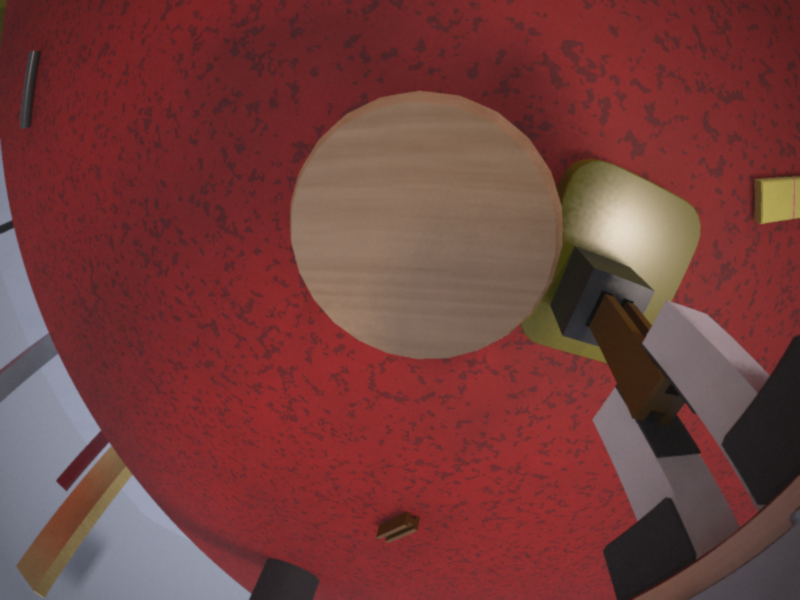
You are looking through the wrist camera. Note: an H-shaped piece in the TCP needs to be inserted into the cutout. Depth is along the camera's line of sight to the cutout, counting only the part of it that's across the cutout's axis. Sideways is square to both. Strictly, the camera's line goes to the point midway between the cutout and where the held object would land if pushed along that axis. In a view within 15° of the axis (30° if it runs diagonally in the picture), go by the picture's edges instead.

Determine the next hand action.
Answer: It's lined up and straight, so guide it straight in.
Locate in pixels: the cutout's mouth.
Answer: (609, 313)
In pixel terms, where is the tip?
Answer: (612, 316)
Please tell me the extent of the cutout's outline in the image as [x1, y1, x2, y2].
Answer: [585, 291, 633, 334]
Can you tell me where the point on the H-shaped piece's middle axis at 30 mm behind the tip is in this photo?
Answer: (653, 382)
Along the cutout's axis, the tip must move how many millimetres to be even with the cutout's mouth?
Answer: 1.6 mm
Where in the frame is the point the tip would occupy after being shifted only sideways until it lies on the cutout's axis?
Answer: (611, 316)
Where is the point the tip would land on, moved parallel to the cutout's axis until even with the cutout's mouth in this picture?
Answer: (610, 313)
